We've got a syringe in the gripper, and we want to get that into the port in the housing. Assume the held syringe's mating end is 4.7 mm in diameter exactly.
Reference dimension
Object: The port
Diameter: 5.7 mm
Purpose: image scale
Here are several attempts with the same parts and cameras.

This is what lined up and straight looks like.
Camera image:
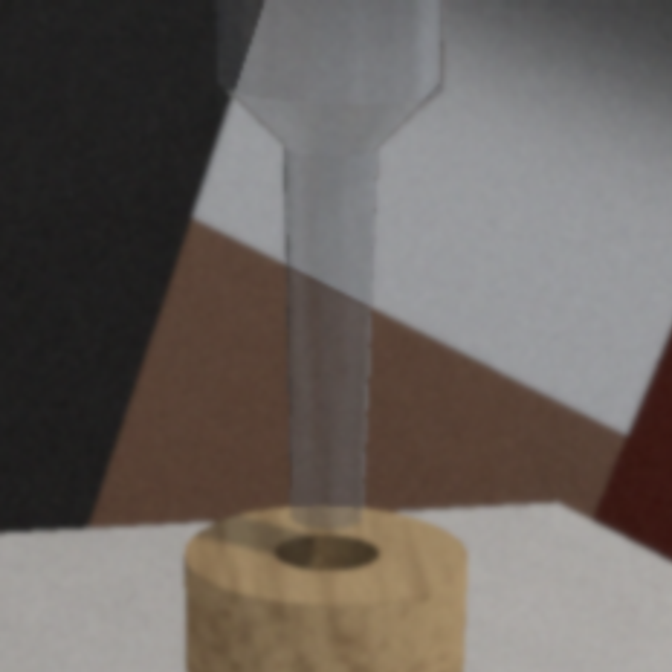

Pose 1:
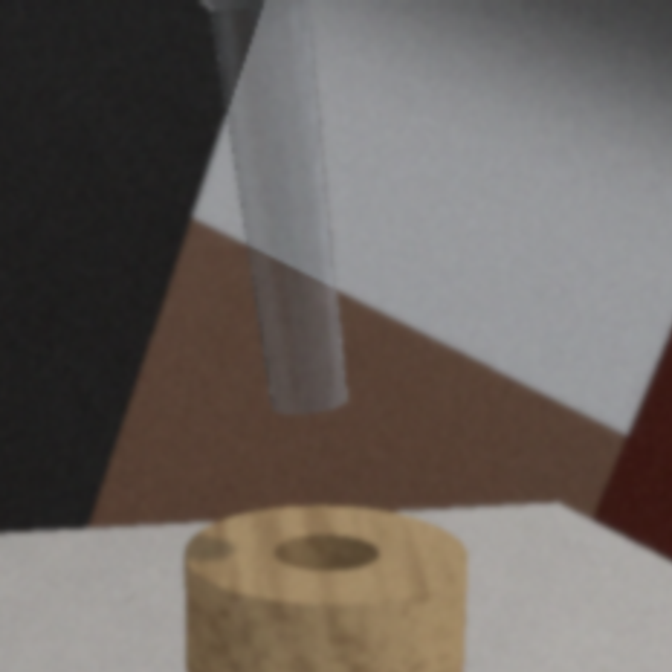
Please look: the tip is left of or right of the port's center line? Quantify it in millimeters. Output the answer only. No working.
1.0 mm left

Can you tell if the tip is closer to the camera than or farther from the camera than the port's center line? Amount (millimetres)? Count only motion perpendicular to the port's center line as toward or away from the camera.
3.5 mm closer

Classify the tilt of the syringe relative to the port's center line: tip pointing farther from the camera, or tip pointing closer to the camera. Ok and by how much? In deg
1.4° closer

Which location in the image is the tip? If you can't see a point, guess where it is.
[309, 403]

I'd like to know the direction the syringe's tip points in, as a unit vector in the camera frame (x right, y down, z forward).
[0.10, 0.90, 0.42]

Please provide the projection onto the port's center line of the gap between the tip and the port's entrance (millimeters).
9.3

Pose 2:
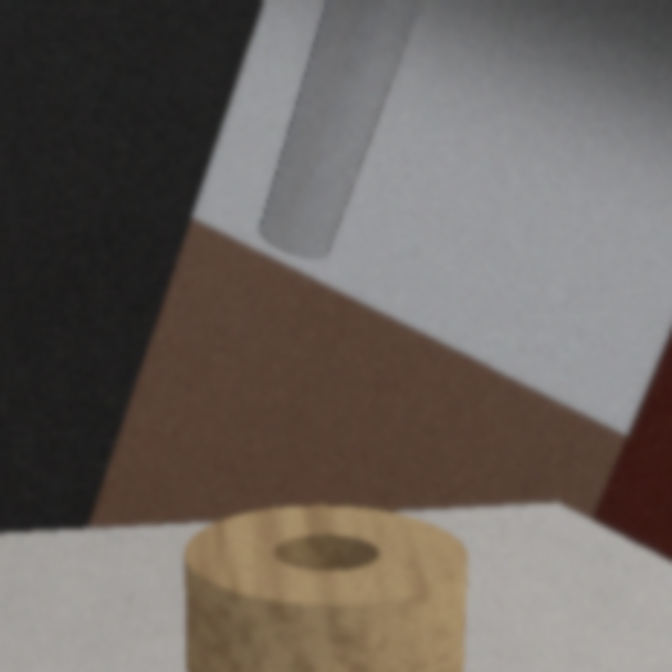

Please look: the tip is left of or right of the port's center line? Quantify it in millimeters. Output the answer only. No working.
1.8 mm left

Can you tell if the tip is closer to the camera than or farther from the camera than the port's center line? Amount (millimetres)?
1.4 mm farther

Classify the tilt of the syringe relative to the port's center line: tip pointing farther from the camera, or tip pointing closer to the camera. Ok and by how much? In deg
9.5° farther

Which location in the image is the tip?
[294, 241]

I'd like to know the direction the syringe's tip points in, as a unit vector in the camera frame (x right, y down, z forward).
[-0.33, 0.77, 0.54]

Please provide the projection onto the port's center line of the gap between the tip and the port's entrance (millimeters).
16.3
